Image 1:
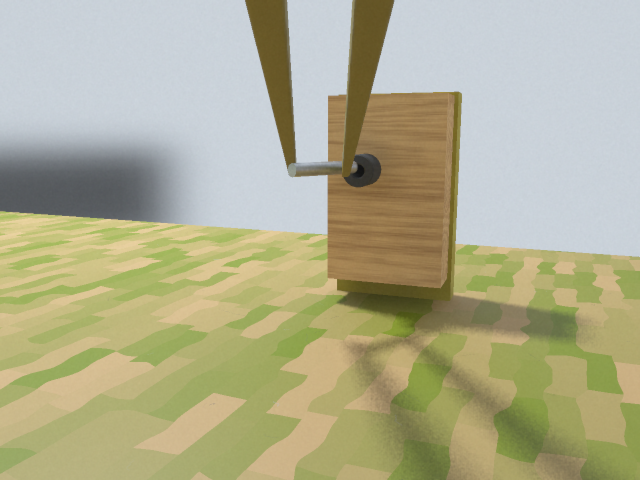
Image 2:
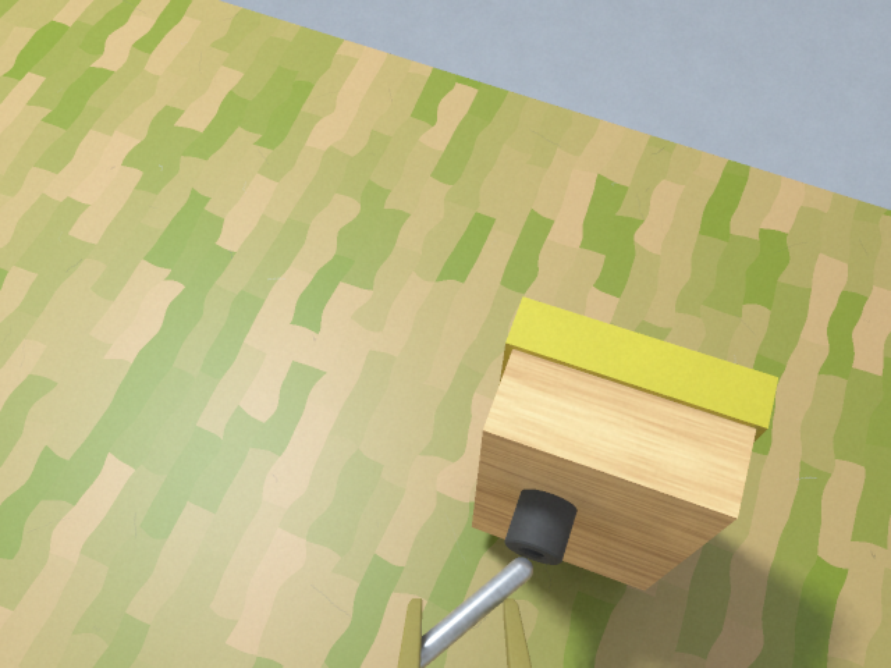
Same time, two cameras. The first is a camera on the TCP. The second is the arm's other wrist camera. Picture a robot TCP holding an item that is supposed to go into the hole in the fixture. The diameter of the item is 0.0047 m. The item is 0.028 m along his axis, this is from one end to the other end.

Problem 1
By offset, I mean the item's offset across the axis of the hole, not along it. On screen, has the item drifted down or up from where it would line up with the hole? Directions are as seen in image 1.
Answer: Up

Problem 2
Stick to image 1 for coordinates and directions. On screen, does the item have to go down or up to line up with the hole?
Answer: Down

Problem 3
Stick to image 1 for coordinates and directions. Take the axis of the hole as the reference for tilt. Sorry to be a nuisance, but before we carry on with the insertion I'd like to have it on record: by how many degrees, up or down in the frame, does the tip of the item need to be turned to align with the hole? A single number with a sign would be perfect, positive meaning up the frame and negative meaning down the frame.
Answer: +5°

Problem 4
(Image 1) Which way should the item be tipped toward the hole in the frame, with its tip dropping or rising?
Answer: rising

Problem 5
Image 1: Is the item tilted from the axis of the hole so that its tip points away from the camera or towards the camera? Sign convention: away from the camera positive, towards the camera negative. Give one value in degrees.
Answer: -31

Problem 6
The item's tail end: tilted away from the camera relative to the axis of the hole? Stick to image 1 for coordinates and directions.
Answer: yes

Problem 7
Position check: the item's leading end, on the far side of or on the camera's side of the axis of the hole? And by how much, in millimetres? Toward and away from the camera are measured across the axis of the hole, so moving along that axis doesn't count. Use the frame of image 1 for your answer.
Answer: camera's side, 0.4 mm
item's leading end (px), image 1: [356, 166]
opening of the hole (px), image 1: [357, 171]
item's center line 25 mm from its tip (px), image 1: [300, 169]
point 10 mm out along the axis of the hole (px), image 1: [349, 172]
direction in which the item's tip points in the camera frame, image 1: [0.78, -0.11, 0.61]
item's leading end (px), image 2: [530, 562]
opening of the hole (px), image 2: [532, 553]
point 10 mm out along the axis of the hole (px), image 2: [516, 602]
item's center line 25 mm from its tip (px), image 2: [429, 647]
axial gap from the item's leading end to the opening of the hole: 2.1 mm
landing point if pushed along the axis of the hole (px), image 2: [533, 552]
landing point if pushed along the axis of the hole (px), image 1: [357, 166]
